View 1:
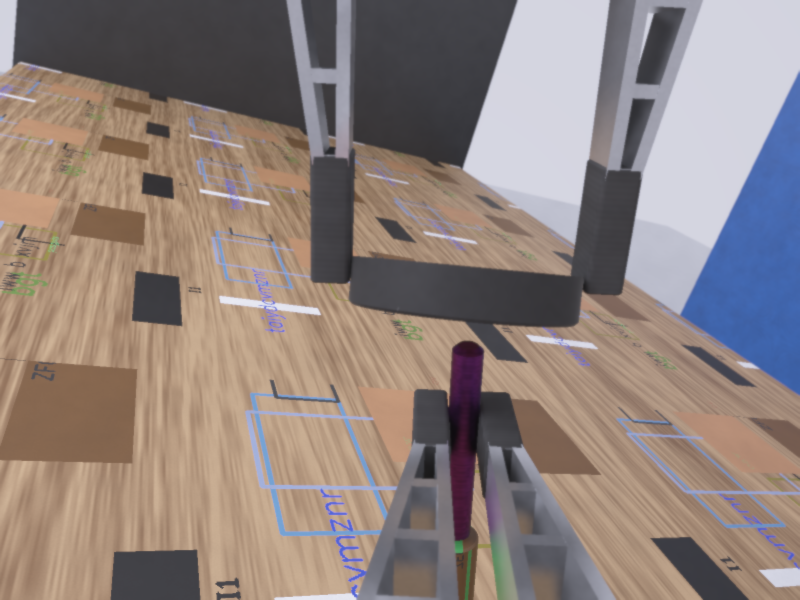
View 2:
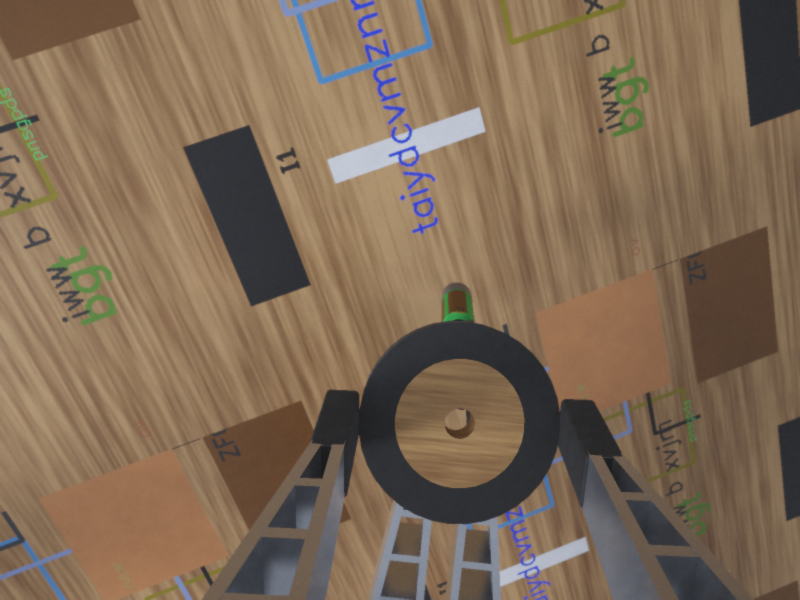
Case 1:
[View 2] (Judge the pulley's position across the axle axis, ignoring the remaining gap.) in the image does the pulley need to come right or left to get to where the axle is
right

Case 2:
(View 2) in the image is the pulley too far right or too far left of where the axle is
too far left

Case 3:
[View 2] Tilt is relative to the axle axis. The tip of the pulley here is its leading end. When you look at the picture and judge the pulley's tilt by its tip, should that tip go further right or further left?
The tip should go further right.

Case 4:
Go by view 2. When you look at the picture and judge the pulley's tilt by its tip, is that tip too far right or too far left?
The tip is too far left.

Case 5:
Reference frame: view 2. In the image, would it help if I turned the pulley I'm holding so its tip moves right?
Yes

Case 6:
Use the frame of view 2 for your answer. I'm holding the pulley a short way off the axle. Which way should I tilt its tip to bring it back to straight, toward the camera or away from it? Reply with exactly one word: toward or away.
toward

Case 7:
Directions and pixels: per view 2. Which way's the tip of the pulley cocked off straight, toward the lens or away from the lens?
Away

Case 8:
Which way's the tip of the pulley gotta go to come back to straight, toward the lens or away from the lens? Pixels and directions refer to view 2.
Toward
